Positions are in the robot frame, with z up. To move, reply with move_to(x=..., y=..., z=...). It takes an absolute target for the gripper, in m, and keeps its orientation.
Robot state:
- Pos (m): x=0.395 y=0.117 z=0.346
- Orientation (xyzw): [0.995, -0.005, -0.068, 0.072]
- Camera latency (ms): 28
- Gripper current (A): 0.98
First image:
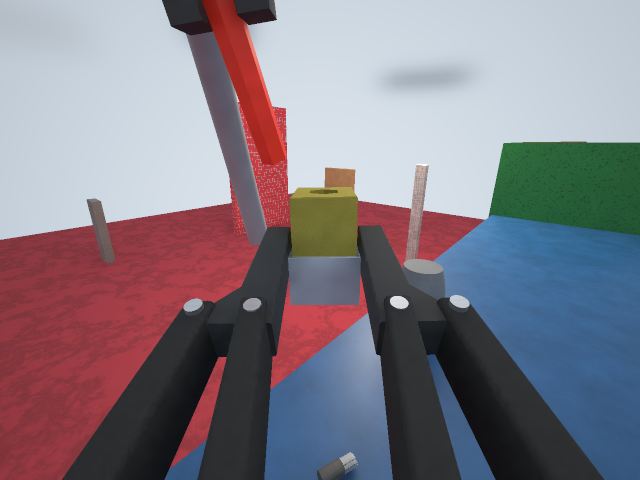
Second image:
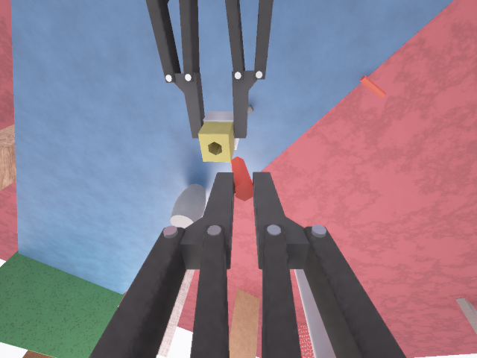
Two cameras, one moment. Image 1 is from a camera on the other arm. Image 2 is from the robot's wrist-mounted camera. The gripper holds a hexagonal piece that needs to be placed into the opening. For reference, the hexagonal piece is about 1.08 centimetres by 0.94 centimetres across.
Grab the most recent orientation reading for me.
[0.995, -0.005, -0.068, 0.072]
